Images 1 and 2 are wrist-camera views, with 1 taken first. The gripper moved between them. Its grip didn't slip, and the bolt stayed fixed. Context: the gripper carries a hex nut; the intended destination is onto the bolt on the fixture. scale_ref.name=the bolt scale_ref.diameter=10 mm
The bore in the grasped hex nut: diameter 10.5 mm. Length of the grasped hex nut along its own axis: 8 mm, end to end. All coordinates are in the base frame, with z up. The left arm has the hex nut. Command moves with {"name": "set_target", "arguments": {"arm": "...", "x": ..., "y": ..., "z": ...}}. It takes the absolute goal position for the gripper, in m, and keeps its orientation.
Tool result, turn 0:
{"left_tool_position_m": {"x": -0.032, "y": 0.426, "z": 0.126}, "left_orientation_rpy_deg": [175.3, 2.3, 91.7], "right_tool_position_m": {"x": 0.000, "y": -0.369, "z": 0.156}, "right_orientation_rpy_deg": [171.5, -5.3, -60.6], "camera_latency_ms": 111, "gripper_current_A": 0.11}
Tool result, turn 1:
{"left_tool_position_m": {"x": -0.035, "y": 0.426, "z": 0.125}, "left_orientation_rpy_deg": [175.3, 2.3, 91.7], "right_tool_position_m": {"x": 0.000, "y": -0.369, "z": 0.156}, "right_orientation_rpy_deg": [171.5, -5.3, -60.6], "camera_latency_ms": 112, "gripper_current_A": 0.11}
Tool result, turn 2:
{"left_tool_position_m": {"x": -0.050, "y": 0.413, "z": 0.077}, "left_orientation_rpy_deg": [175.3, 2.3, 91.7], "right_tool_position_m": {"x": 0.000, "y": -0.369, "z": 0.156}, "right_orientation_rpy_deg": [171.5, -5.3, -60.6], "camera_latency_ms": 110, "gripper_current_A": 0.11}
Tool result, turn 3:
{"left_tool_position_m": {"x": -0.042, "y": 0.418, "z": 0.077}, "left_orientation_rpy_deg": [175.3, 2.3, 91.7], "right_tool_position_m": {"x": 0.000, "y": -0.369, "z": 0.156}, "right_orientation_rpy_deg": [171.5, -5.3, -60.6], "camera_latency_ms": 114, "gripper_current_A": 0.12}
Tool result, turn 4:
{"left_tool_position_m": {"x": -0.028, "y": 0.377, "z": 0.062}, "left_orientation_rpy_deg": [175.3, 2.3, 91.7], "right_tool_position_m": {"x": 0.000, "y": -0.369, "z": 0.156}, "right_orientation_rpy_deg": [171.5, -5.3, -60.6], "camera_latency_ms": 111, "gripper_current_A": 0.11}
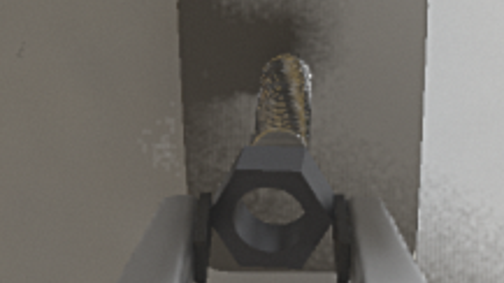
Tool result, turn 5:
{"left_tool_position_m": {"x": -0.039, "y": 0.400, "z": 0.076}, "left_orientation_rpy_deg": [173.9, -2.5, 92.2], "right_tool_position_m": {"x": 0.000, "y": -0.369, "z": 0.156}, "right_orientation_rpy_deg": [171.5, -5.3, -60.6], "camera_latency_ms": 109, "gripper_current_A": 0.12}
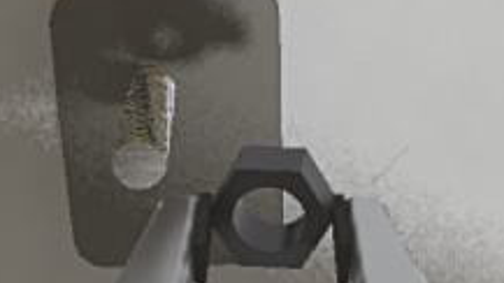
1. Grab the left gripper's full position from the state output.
{"x": -0.039, "y": 0.400, "z": 0.076}
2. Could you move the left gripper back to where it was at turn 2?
{"name": "set_target", "arguments": {"arm": "left", "x": -0.050, "y": 0.413, "z": 0.077}}
